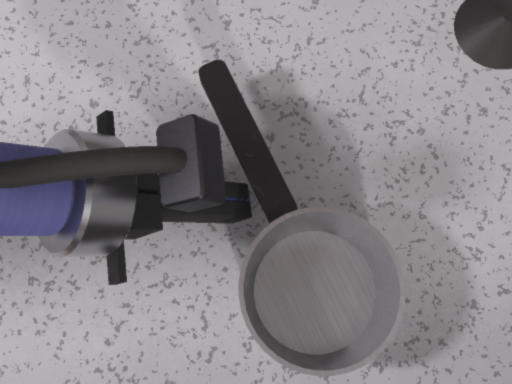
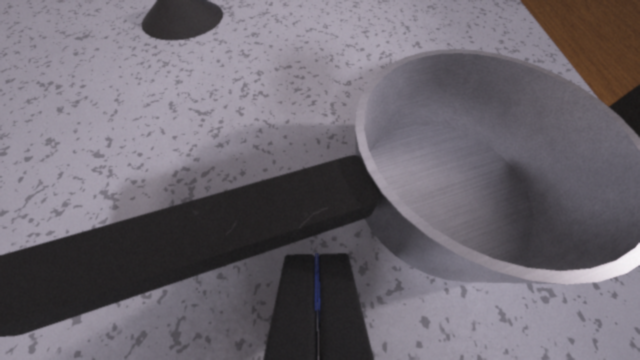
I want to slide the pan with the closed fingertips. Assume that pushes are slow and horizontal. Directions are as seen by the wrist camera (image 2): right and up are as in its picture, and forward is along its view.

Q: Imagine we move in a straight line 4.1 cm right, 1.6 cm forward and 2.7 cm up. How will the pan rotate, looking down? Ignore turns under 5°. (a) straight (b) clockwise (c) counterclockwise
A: a
